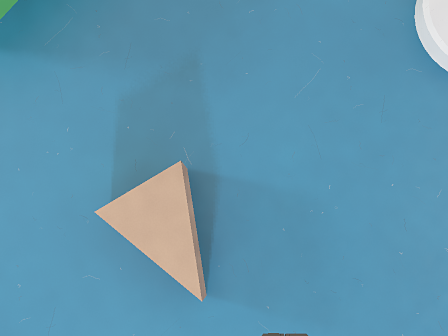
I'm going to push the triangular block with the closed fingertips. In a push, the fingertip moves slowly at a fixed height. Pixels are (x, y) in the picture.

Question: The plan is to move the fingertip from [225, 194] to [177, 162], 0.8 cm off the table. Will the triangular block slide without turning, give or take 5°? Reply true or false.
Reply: false
